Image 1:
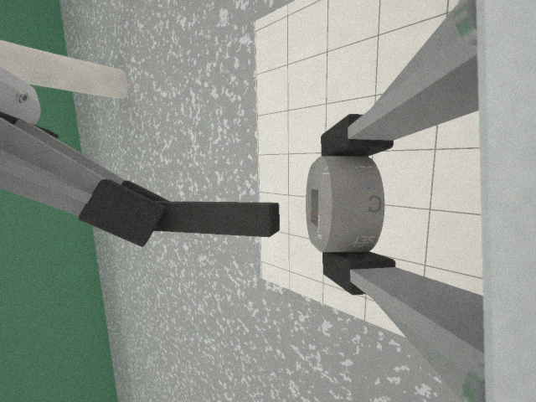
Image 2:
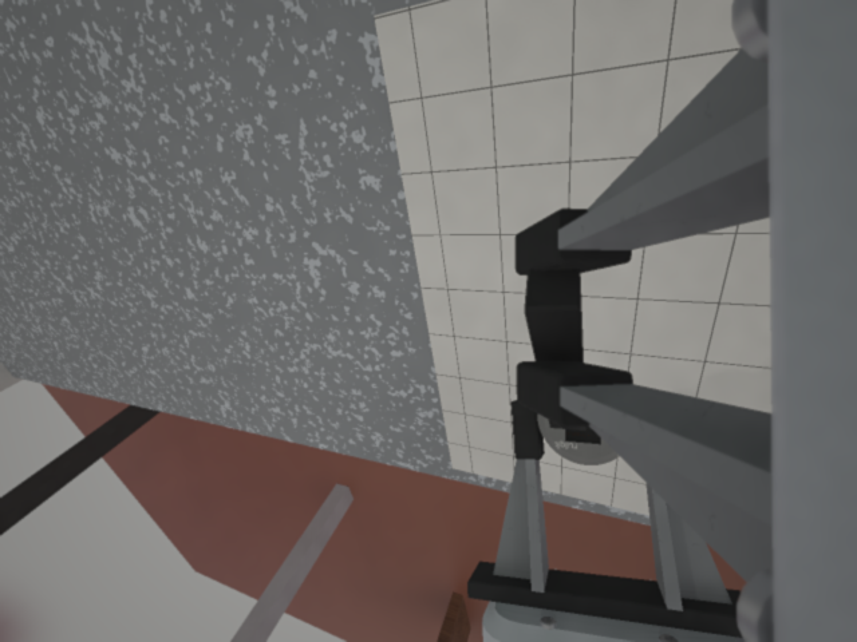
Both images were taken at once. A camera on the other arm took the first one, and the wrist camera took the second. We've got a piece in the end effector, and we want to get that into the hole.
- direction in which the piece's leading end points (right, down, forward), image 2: [0.31, 0.57, 0.76]
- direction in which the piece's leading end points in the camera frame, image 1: [0.95, 0.01, -0.30]
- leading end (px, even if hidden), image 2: (568, 414)

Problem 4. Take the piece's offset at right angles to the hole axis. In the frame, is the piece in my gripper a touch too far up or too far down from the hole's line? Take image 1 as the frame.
down

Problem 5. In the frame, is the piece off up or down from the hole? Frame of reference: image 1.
down
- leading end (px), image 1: (276, 219)
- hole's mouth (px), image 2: (582, 425)

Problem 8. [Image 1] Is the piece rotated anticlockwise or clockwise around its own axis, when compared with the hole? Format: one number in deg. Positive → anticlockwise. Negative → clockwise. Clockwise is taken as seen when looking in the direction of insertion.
0
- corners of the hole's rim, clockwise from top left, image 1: (311, 189), (318, 189), (317, 227), (310, 222)
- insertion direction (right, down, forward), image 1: [1.00, 0.00, 0.02]

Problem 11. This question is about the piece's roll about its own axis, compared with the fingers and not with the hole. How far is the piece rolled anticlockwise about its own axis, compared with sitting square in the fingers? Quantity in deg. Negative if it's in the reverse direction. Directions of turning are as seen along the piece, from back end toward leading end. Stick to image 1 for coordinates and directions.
0
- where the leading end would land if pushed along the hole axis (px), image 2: (569, 416)

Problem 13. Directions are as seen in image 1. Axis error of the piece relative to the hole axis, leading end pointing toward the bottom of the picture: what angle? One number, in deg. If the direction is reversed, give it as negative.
1

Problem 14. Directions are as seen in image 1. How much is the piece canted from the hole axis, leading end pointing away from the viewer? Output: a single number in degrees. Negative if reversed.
-19

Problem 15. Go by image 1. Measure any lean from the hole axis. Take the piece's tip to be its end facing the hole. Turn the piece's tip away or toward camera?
away
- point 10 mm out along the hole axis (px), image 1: (284, 207)
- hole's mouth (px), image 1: (314, 207)

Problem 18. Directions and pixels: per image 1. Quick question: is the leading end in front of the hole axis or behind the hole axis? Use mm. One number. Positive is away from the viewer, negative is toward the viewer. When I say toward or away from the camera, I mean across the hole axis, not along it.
3.1
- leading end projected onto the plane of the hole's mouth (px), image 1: (312, 219)

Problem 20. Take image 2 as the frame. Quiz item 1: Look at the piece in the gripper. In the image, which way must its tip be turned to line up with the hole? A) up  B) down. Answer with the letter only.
A

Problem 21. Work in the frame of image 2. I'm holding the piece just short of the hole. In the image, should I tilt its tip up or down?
Up
